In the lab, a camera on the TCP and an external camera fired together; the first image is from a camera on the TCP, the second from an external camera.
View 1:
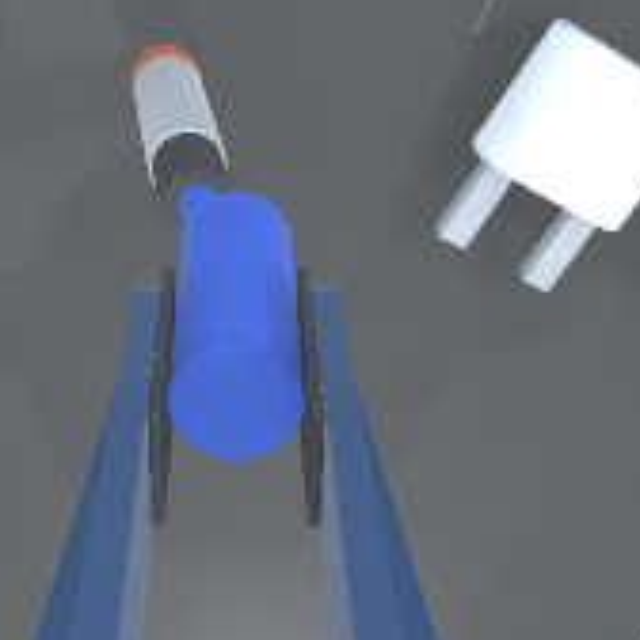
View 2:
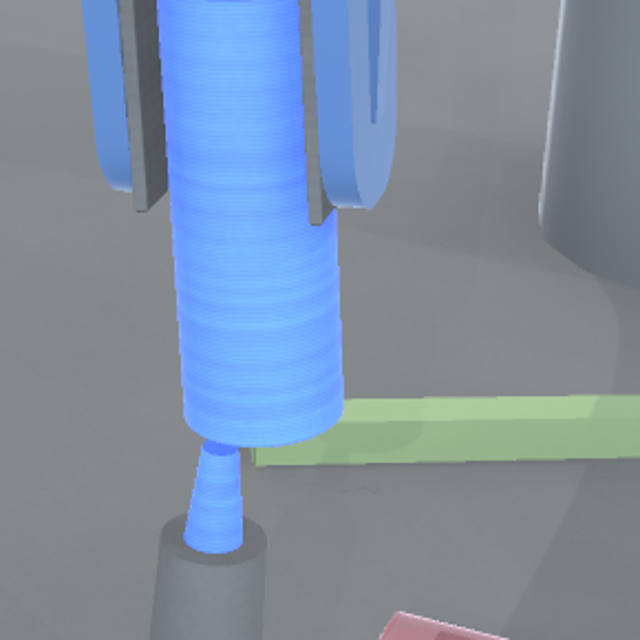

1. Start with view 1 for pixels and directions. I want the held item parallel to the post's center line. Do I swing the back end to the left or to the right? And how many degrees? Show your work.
Leading end at (236, 240)
30 mm back along its center line: (236, 345)
If it were straight, that would be at (267, 343)
The difference has a component of 30.6 px to the left
At about 8.25 px/mm, that's 30.6 / 8.25 = 3.7 mm
Its back end leans asin(3.7 / 30) = 7° that way, so its leading end points to the right
Final answer: right, 7 deg
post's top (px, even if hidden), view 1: (204, 230)
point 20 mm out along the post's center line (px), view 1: (220, 293)
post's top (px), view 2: (220, 447)
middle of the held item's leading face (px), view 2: (264, 412)
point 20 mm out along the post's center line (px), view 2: (234, 259)
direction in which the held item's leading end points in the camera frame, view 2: [0.02, 0.93, 0.37]
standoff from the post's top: 4.6 mm
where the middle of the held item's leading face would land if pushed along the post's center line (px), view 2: (261, 454)
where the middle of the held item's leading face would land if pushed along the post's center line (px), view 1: (232, 227)
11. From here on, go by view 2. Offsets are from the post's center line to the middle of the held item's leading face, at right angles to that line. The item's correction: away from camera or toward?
Away from the camera.
